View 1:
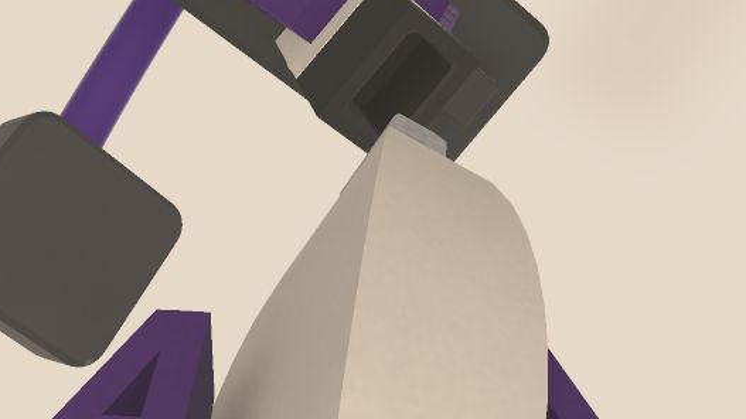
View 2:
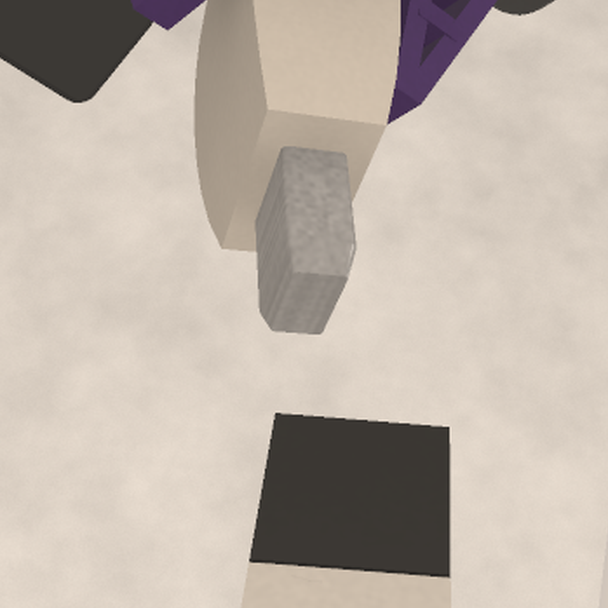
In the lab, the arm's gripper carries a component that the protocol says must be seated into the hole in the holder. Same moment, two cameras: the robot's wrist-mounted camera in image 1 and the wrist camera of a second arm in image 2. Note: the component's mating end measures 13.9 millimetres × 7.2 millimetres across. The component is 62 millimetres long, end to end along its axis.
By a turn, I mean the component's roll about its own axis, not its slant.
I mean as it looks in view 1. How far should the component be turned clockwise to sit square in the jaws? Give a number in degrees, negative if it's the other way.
-26

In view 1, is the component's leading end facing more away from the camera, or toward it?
Away

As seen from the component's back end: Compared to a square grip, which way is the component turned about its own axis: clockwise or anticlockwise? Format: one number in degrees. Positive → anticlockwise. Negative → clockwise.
-26
